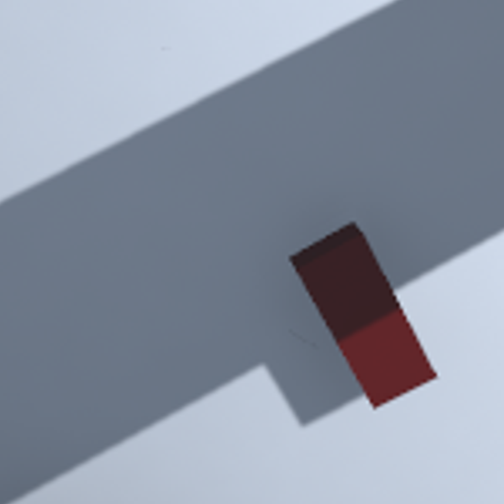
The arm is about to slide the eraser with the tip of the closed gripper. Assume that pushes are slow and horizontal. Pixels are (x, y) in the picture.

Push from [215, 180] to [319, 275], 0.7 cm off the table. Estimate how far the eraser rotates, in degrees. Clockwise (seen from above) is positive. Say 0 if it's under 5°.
0
